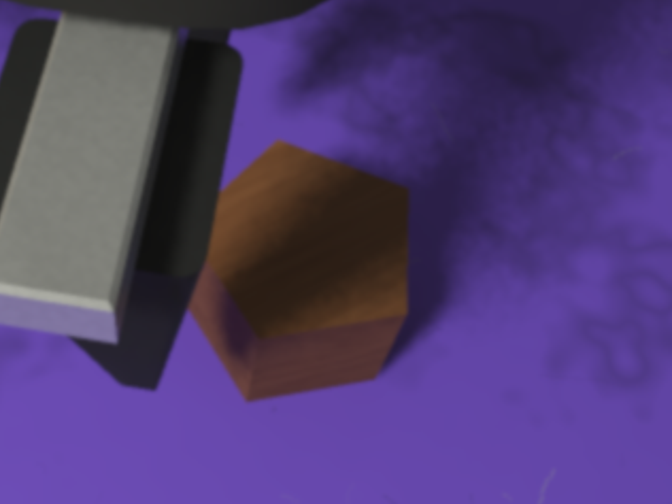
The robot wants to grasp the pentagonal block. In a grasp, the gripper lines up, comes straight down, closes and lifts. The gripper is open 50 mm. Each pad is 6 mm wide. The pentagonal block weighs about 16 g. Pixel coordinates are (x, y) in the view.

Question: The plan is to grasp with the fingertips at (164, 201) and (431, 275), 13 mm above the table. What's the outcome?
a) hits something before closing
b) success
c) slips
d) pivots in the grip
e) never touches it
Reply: b
